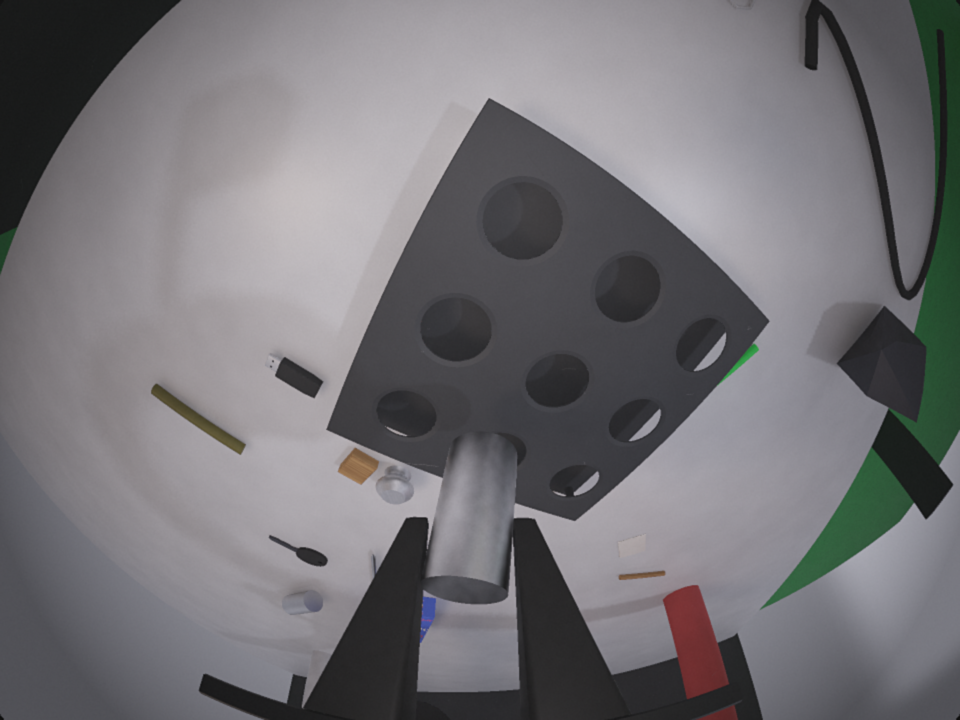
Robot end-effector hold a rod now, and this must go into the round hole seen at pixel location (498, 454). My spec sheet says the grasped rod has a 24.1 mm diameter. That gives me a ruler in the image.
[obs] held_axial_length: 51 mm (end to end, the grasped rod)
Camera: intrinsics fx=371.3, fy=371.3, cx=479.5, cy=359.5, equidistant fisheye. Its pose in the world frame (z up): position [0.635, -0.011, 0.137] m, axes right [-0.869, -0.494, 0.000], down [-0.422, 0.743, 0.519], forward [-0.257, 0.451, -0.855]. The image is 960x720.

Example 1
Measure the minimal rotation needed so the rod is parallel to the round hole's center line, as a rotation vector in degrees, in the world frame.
[7, -3, 0]

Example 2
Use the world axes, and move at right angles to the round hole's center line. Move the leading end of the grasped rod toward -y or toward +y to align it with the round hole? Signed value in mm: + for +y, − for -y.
19

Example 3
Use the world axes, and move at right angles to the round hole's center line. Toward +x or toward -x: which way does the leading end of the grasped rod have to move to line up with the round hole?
-x

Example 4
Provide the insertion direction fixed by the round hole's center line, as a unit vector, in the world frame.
[0.00, 0.00, -1.00]

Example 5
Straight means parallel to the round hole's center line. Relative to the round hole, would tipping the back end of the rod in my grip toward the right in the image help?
Yes

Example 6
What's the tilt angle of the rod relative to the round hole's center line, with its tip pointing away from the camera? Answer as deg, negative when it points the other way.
-4

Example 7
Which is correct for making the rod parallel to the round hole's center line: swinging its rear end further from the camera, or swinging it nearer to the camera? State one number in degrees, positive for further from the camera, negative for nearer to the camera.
-4

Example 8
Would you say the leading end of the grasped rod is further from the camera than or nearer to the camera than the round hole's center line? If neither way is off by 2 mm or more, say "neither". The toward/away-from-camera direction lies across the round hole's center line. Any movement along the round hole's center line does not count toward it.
Nearer

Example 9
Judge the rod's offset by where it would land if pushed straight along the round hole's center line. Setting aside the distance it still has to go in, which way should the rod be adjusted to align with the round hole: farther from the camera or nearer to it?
Farther

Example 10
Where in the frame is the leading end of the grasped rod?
(483, 454)

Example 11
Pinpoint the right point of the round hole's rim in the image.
(526, 453)

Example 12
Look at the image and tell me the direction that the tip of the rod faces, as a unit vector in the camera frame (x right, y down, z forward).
[0.11, -0.58, 0.81]

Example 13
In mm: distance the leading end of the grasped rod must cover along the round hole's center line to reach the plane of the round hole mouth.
25 mm

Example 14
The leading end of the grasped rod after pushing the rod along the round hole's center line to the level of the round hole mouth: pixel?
(482, 410)

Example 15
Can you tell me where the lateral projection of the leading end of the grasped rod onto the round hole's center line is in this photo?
(500, 498)
